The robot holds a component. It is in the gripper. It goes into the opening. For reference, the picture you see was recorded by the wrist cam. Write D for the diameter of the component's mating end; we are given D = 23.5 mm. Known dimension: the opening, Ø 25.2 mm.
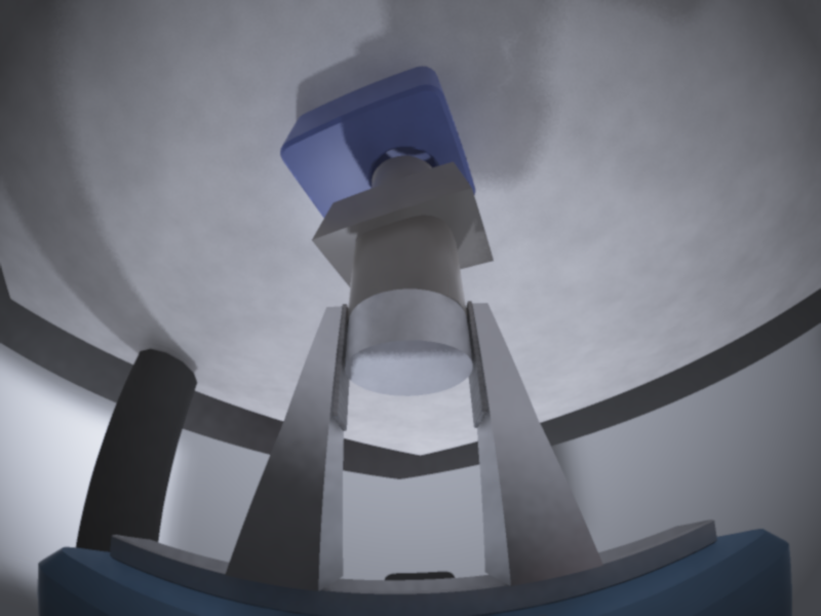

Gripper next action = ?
It's lined up and straight, so push it straight in.

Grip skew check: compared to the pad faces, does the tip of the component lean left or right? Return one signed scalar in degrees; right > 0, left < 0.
0
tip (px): x=404, y=181
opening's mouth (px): x=405, y=178
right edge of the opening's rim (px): x=439, y=177
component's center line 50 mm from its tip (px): x=406, y=288
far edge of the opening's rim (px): x=405, y=205
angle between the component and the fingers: 0 degrees
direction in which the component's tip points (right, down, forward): [-0.02, -0.81, 0.59]
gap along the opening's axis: 2 mm
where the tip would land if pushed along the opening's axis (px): x=404, y=178
